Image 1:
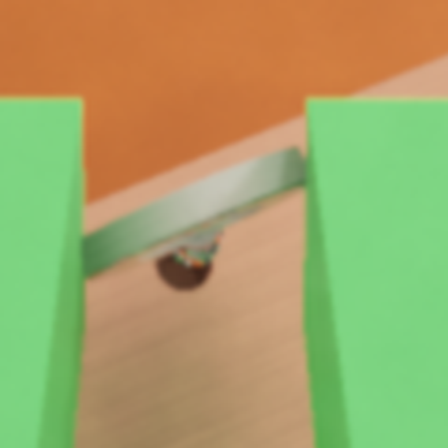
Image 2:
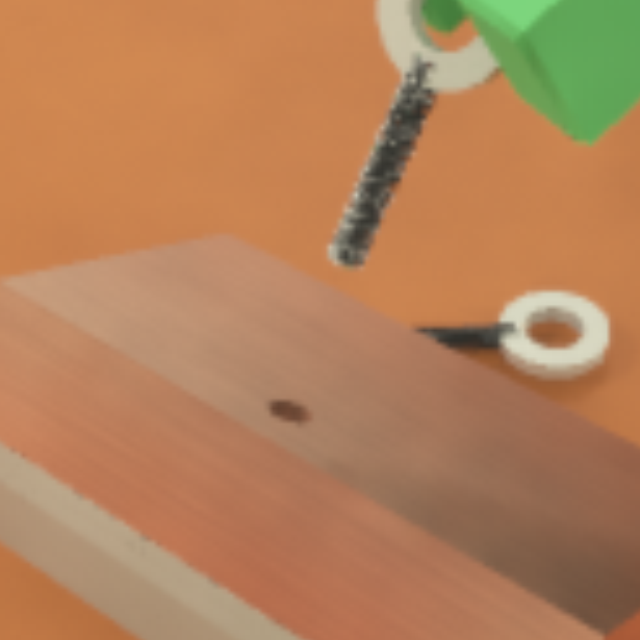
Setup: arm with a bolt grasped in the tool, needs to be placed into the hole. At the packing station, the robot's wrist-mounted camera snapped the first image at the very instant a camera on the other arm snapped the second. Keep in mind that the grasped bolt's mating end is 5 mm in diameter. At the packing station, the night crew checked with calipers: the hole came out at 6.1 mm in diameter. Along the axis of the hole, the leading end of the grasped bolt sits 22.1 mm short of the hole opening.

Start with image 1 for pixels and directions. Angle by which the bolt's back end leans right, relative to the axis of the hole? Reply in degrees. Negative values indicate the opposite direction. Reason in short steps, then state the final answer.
Leading end at (194, 239)
30 mm back along its center line: (194, 217)
If it were straight, that would be at (227, 180)
The difference has a component of 32.7 px left
At about 12.83 px/mm, that's 32.7 / 12.83 = 2.5 mm
Its back end leans asin(2.5 / 30) = 5° that way, so its leading end points right
Answer: -5
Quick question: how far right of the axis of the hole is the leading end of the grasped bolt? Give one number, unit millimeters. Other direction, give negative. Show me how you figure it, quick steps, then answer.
Leading end at (194, 239), hole at (184, 262)
Gap along the axis ≈ 22.1 mm
Pushed straight in, it lands at (176, 272)
Its miss has a component of 8.2 px left
Scale that way ≈ 9.71 px/mm
Offset = 8.2 / 9.71 = 0.8 mm
Answer: -0.8
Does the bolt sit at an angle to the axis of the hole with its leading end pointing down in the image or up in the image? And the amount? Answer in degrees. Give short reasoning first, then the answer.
Leading end at (194, 239)
30 mm back along its center line: (194, 217)
If it were straight, that would be at (227, 180)
The difference has a component of 36.6 px down in the image
At about 12.79 px/mm, that's 36.6 / 12.79 = 2.9 mm
Its back end leans asin(2.9 / 30) = 6° that way, so its leading end points up in the image
Answer: up, 6°
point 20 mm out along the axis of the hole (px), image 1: (201, 231)
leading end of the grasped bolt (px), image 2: (343, 261)
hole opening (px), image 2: (290, 411)
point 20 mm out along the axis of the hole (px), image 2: (329, 273)
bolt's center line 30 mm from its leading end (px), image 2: (442, 34)
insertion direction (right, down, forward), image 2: [-0.24, 0.84, 0.49]
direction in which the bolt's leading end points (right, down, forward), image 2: [-0.35, 0.79, 0.50]
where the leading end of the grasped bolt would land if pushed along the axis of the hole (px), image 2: (300, 414)
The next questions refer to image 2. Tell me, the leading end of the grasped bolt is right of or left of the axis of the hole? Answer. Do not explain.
right
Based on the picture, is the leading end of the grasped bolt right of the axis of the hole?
yes
